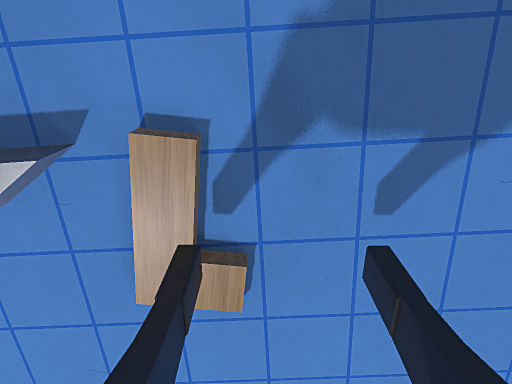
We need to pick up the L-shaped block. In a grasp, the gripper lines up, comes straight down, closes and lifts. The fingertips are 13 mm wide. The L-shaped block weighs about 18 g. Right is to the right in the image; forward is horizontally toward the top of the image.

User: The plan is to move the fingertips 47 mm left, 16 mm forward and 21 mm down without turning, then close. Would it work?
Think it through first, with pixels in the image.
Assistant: Open fingertips: [96, 200] and [242, 201]
Their height above the table: 6 mm
Way in: clear.
The fingers overlap it by 5 mm from their tips.
Width at the pads: 26 mm
Once gripped, the pads press on it about 5° from head-on.
Weight: about 18 g
Center of mass: [179, 238], 19 mm horizontally from the middle of where it's gripped
The pads can hold that.
Answer: Yes.
